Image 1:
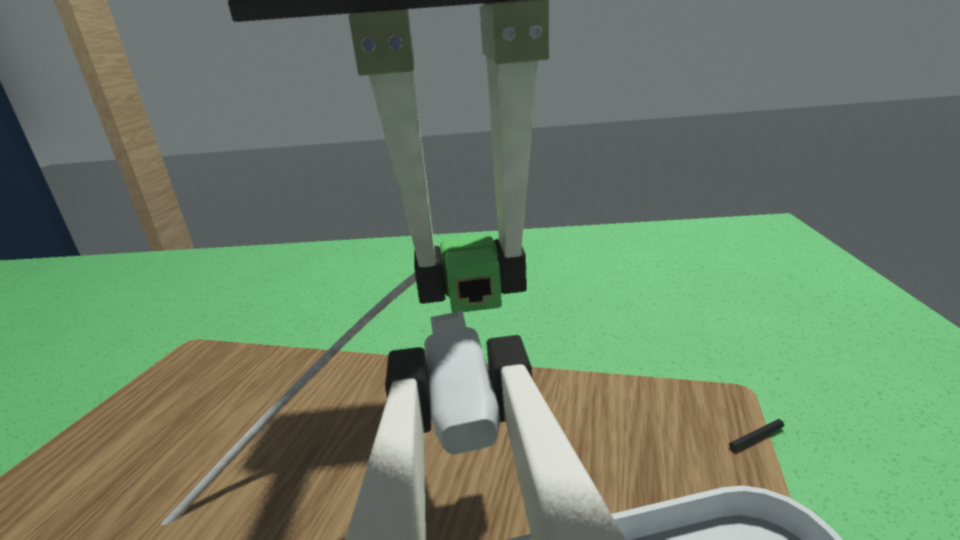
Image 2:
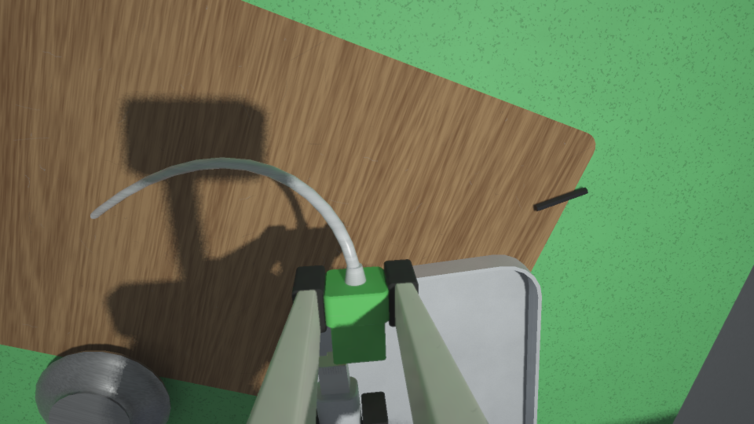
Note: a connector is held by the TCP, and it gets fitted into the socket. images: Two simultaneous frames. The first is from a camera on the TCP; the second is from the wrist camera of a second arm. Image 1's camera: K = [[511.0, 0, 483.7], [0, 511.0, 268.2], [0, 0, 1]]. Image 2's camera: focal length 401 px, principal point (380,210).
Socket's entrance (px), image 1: (474,288)
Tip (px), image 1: (447,321)
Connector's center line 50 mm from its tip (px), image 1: (466,420)
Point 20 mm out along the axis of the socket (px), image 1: (480,312)
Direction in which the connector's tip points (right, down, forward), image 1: [-0.16, -0.44, 0.88]
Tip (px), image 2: (332,360)
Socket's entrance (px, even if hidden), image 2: (359,346)
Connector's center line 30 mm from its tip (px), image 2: (340,413)
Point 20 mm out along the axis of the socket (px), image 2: (361,388)
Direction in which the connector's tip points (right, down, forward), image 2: [-0.07, -0.92, -0.39]
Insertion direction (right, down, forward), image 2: [-0.03, -0.95, -0.31]
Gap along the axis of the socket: 10.6 mm
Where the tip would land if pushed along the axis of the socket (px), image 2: (330,338)
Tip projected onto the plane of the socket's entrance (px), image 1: (446,307)
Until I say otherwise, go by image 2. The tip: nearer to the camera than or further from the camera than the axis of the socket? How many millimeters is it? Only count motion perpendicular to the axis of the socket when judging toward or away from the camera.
Further, 7.0 mm
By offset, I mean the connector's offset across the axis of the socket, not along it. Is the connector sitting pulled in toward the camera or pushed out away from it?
Pushed out away from the camera, 7.0 mm.
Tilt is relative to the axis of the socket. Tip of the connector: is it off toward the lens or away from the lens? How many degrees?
Toward the lens, 5°
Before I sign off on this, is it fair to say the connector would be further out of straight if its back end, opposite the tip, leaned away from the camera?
Yes
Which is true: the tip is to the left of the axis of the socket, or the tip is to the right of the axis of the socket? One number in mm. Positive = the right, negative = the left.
-11.0
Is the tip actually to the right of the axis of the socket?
No
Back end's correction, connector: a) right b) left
b
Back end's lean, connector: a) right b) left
a
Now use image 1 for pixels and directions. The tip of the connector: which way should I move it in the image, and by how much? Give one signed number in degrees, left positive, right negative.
-2°
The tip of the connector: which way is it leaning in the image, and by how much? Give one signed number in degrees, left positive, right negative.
2°
